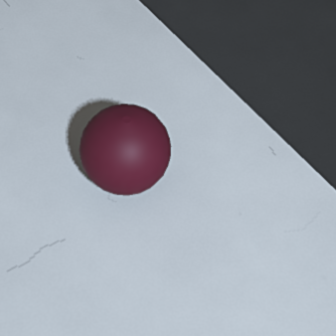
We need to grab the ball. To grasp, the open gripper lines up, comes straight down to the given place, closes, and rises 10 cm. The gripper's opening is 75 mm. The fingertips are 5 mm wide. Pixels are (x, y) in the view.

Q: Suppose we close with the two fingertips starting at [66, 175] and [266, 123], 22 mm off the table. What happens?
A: It slips out as the fingers close.
